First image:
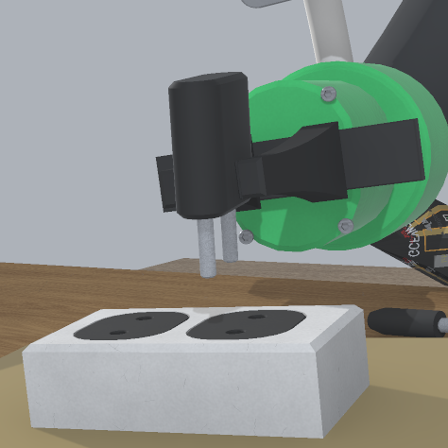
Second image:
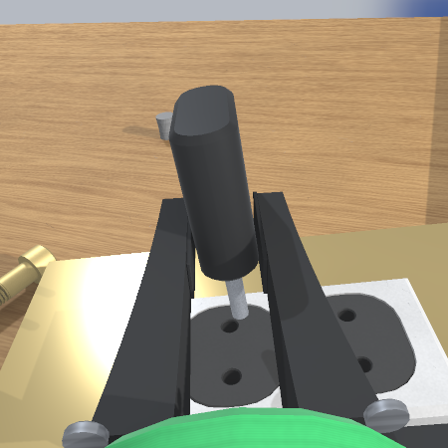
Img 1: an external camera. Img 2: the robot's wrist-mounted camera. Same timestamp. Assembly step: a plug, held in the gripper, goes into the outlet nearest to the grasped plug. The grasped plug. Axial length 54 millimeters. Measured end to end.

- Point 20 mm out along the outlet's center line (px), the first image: (240, 255)
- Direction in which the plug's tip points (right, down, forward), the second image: [0.15, 0.82, 0.55]
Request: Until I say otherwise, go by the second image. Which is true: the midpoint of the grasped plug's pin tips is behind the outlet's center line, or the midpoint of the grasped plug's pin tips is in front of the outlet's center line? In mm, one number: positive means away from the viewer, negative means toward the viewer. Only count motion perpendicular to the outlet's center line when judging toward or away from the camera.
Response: 5.5
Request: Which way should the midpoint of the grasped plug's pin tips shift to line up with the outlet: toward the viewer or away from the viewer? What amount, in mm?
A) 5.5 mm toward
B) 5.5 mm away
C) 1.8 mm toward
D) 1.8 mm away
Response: A
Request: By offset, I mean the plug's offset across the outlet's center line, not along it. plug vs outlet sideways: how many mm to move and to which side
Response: 4.6 mm, left
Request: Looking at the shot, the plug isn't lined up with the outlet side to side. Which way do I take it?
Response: Left
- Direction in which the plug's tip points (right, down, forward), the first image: [0.08, 0.98, 0.20]
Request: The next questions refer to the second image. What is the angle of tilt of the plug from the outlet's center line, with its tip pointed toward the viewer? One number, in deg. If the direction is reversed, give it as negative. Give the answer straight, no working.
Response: 2.8
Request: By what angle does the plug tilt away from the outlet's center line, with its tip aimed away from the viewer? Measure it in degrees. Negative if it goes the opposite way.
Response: -2.8
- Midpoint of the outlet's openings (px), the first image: (246, 323)
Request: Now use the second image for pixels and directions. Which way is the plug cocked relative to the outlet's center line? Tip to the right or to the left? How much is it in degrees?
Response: 3.2 deg right
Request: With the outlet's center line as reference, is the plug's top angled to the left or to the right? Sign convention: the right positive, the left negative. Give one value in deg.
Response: -3.2
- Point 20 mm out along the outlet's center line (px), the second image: (223, 300)
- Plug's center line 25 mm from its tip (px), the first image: (214, 181)
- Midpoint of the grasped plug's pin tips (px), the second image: (238, 291)
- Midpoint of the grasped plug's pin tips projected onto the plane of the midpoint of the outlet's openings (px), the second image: (243, 333)
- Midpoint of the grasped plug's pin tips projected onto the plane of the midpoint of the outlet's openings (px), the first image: (225, 328)
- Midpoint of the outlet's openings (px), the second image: (230, 349)
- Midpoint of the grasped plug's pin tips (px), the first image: (219, 268)
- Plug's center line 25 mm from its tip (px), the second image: (224, 217)
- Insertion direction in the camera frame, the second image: [0.09, 0.81, 0.59]
